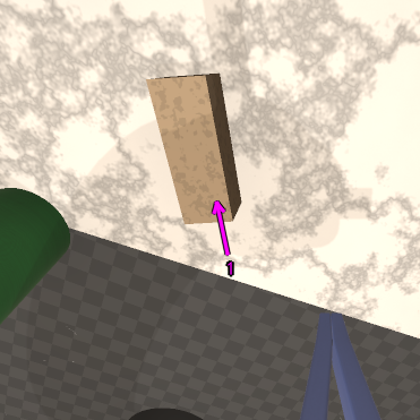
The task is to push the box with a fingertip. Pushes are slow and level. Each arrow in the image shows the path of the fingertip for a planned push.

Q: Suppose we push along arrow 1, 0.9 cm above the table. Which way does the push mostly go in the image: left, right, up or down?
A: up

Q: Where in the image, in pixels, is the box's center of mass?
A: (201, 150)

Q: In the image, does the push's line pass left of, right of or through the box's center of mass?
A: Through it

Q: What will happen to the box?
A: It slides along with almost no turn.
